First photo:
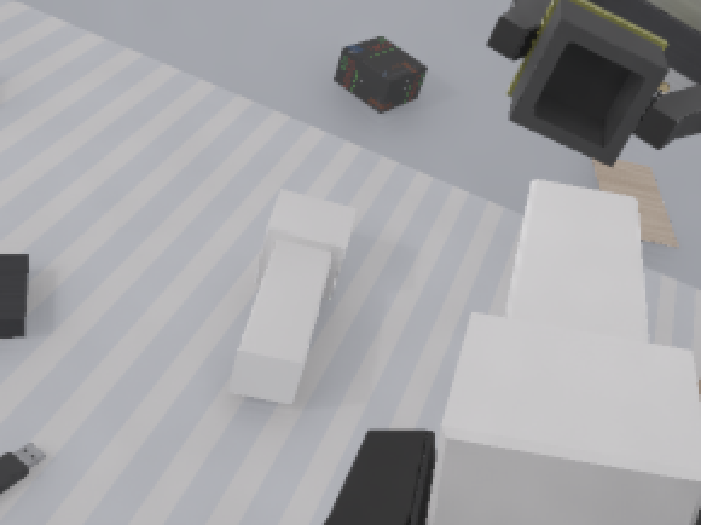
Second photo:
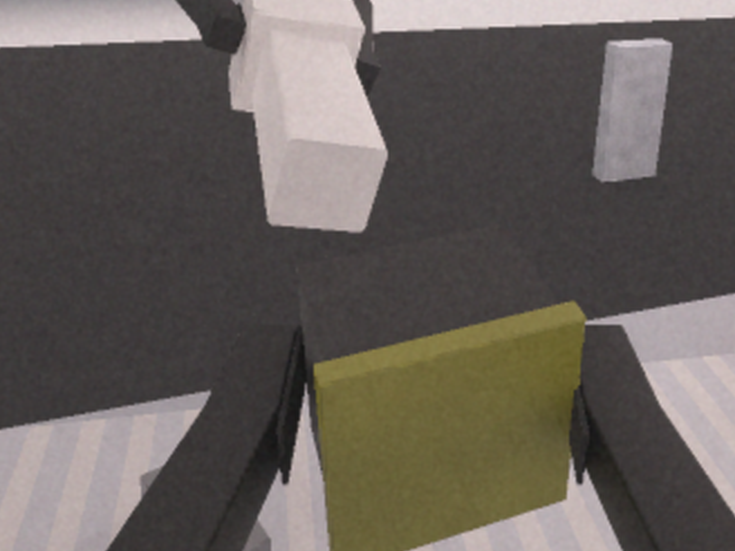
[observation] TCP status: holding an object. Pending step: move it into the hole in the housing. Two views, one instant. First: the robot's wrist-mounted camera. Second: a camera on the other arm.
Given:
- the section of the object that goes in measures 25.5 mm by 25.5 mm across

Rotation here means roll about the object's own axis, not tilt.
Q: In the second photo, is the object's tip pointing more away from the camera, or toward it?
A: Toward
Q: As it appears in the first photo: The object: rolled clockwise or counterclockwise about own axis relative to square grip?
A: Clockwise
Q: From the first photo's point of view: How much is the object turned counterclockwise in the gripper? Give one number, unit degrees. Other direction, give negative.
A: -10
